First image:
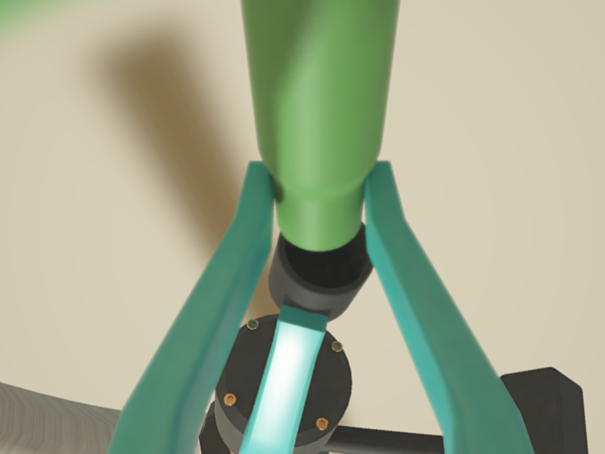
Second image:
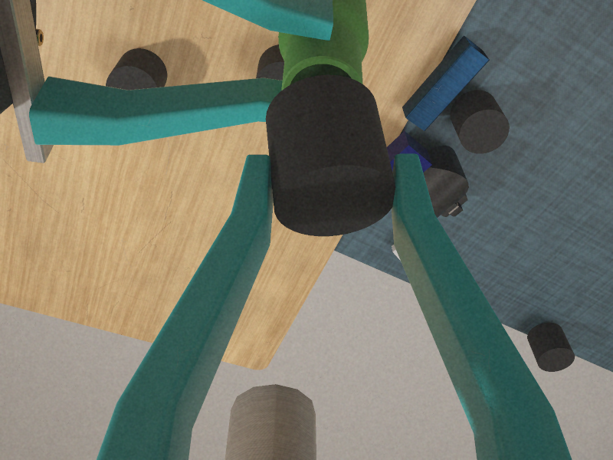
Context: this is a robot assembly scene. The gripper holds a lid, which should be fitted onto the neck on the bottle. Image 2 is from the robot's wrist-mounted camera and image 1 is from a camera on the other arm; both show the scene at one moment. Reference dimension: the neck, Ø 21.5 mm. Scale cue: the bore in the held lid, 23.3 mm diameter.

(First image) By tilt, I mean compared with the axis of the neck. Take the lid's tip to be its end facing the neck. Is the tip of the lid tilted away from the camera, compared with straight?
No

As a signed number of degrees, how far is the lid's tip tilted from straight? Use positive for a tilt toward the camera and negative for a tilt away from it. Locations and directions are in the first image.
+9.7°
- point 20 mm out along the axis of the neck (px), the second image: (321, 141)

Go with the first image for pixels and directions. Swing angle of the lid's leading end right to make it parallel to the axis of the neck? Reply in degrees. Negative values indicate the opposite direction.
-10.0
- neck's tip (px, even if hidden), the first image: (319, 216)
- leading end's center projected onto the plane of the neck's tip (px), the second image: (322, 86)
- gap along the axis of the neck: 13.1 mm
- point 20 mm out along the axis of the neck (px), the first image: (319, 260)
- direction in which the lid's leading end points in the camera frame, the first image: [0.15, -0.44, -0.89]
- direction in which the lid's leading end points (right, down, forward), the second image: [-0.11, -0.85, 0.52]
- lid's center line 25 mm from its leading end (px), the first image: (312, 281)

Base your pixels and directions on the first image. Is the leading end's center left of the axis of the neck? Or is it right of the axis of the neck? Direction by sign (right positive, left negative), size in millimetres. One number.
2.3

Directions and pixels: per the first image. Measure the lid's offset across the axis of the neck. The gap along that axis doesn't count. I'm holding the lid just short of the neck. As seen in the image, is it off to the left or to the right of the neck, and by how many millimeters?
To the right, 2.3 mm
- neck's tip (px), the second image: (322, 93)
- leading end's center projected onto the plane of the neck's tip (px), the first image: (328, 218)
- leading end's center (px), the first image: (327, 247)
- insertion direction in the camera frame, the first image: [-0.02, -0.59, -0.80]
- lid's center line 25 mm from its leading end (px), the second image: (334, 200)
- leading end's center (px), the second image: (321, 116)
